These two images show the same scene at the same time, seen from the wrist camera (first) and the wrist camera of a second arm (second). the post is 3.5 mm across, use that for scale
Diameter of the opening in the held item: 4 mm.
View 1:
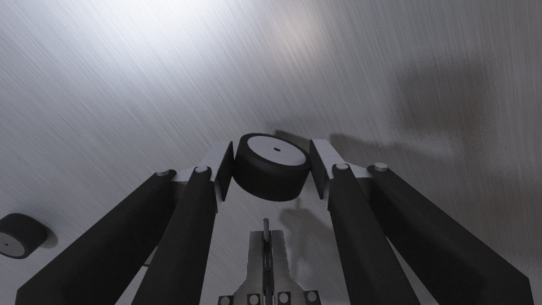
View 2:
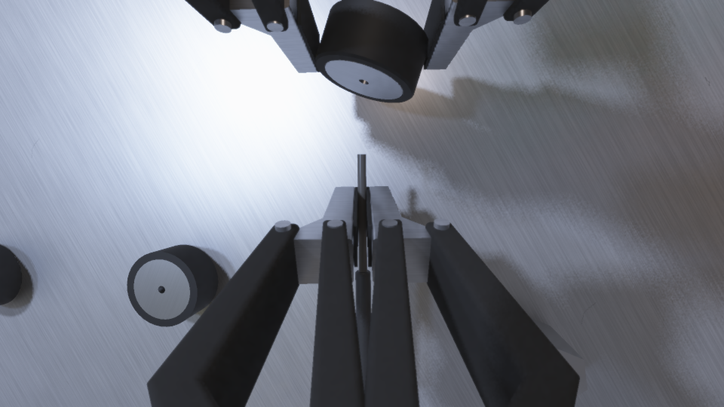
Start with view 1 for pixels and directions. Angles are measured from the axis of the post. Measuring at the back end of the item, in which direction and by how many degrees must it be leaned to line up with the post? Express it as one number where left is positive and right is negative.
+18°

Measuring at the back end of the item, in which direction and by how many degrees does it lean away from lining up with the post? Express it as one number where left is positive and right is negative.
-18°

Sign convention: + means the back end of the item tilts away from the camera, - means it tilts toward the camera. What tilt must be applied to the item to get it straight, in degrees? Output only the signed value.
-4

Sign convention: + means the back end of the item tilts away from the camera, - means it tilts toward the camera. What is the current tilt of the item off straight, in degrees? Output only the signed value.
+4

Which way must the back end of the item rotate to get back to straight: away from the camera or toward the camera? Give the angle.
Toward the camera, 4°

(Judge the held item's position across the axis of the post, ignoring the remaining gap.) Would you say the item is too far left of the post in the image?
No

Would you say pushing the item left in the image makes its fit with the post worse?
No

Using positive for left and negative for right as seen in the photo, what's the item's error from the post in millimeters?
-1.2 mm

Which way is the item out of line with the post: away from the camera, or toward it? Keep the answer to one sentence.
It is out of line away from the camera.

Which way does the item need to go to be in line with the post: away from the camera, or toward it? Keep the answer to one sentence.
It needs to go toward the camera.
